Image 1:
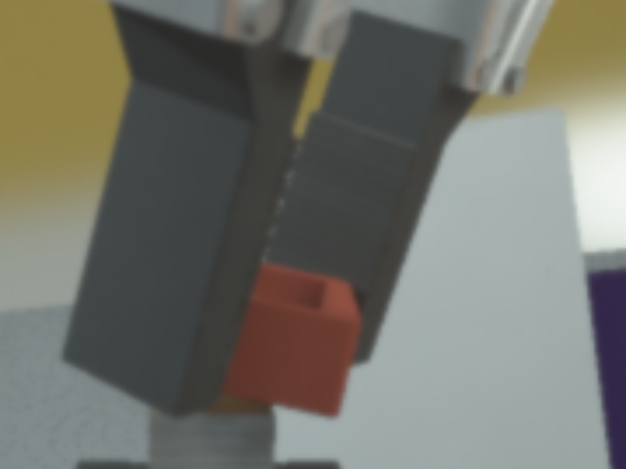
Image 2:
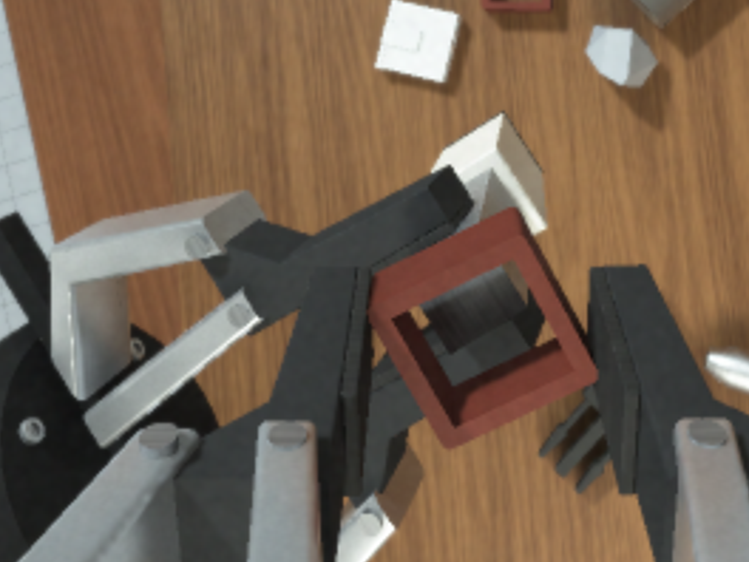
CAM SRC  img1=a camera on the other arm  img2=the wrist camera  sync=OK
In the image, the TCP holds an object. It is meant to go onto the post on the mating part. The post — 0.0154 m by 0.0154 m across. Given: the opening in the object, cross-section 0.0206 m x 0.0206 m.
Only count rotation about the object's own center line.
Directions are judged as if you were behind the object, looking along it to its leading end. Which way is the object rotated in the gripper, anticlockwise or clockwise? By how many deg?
Anticlockwise, 27 deg
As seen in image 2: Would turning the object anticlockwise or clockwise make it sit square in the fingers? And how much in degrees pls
Clockwise, 27 deg
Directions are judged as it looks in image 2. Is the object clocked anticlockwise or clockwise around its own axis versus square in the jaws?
Anticlockwise
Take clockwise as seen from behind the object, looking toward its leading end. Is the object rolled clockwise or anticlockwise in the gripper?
Anticlockwise
